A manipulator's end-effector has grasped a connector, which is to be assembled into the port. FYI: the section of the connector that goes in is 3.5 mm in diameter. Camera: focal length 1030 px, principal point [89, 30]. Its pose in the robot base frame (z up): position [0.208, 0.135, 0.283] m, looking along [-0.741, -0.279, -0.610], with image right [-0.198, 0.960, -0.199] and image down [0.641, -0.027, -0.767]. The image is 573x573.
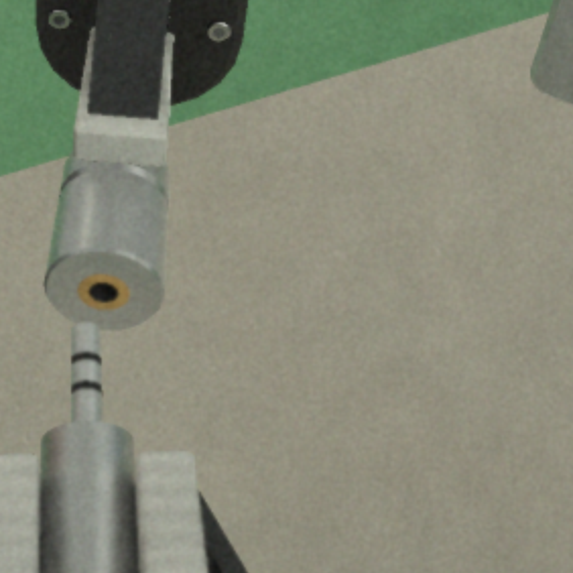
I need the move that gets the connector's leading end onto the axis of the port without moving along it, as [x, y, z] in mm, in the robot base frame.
[0.5, 0.2, -6.0]

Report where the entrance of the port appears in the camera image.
[103, 292]

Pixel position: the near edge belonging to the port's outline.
[104, 282]

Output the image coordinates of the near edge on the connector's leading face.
[86, 321]

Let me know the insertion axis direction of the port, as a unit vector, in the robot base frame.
[-0.99, -0.12, -0.09]

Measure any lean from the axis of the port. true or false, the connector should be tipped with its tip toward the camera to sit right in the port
false

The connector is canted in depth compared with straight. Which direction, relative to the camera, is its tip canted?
Toward the camera

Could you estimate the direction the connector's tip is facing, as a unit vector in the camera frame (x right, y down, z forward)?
[-0.02, -0.69, 0.72]

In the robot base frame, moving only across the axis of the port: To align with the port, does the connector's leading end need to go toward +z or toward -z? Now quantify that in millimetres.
6.0 mm -z

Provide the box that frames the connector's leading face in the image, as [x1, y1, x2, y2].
[75, 321, 95, 332]

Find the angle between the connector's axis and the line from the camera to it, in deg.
60

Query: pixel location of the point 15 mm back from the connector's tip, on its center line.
[87, 451]

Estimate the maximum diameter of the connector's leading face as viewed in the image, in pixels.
20

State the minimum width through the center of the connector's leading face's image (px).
11

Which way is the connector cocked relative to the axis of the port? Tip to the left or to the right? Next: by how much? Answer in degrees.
7° left

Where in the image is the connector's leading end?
[85, 326]

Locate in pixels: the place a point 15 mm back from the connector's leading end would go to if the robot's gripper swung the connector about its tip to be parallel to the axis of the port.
[71, 439]

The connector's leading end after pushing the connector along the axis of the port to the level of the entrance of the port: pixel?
[93, 260]

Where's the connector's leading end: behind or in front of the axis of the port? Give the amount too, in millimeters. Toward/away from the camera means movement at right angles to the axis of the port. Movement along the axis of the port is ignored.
5.7 mm in front

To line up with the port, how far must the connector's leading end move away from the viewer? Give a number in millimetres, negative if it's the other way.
5.7

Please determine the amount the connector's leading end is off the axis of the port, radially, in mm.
6.0
